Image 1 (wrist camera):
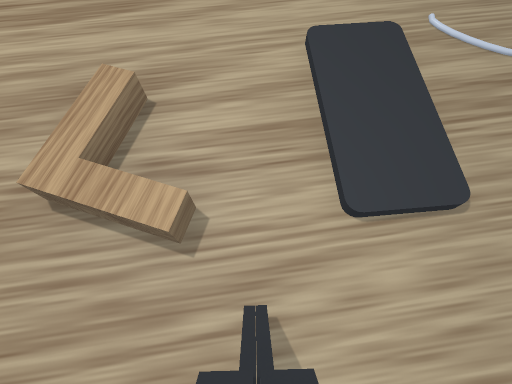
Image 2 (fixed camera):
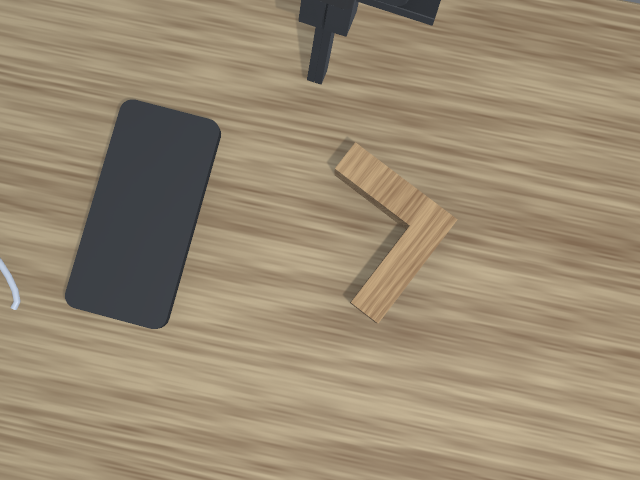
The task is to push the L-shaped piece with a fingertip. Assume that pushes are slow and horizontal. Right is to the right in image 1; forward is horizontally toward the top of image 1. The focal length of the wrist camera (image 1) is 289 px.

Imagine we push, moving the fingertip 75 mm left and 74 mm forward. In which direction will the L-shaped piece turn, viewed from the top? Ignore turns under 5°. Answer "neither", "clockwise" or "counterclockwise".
neither

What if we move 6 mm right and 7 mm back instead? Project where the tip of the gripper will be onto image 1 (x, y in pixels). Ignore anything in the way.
(268, 335)

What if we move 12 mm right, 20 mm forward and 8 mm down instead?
(278, 280)

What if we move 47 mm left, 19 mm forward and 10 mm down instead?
(169, 283)
